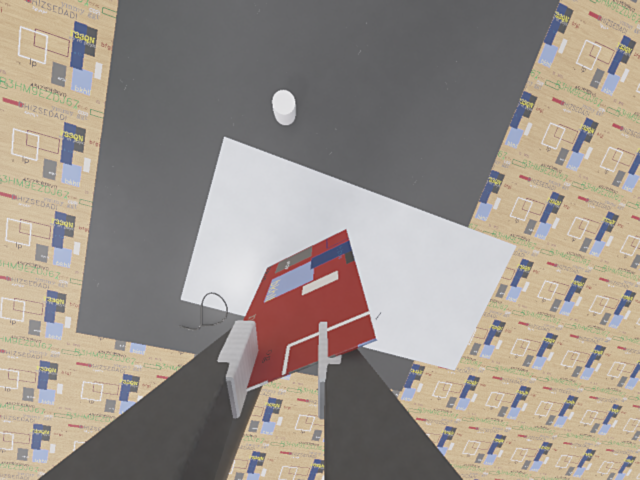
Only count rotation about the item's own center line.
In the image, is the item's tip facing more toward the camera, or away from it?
Away

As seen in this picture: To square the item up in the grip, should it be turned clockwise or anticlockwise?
Clockwise

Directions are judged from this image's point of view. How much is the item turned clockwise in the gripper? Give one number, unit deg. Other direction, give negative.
-28

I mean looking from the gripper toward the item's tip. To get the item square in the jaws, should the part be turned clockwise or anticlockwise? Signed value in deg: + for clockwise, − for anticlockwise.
28
